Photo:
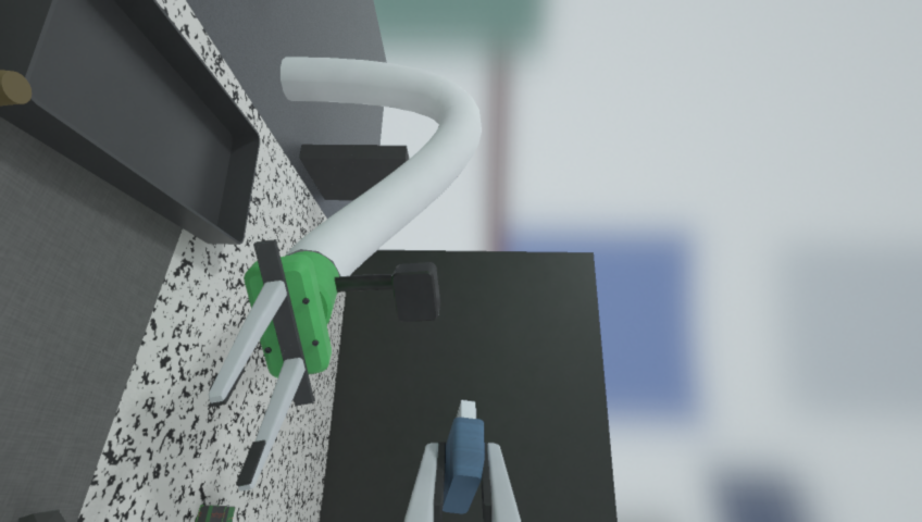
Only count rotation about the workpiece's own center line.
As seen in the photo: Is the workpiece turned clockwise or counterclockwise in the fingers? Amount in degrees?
11° clockwise
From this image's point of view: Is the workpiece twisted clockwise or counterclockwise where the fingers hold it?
clockwise
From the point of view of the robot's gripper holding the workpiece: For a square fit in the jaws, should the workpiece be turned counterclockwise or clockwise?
counterclockwise
